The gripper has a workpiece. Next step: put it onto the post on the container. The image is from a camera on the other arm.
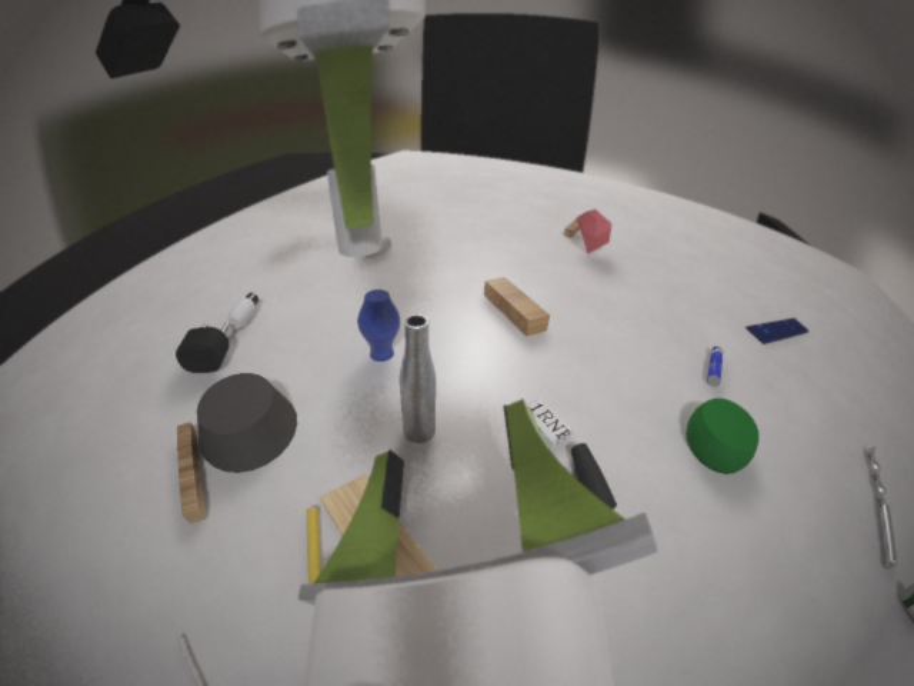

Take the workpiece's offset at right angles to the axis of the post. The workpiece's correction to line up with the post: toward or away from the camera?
Away
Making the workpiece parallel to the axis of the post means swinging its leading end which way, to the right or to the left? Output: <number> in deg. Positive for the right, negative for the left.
-3
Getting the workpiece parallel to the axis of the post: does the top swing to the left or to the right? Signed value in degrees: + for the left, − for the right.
-3
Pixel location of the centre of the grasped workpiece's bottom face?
(360, 247)
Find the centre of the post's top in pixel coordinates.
(416, 321)
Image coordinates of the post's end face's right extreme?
(428, 320)
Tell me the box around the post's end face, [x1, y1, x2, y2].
[403, 314, 428, 328]
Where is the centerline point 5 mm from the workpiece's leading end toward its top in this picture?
(358, 234)
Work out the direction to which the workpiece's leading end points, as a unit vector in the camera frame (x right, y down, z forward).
[0.02, 0.79, 0.61]
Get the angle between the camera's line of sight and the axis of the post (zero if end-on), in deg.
56
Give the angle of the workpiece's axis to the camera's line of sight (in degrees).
68
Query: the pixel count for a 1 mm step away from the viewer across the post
1.4
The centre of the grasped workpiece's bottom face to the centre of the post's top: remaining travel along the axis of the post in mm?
35.1 mm
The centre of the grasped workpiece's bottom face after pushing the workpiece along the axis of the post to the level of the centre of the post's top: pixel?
(368, 331)
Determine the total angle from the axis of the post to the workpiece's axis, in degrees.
3
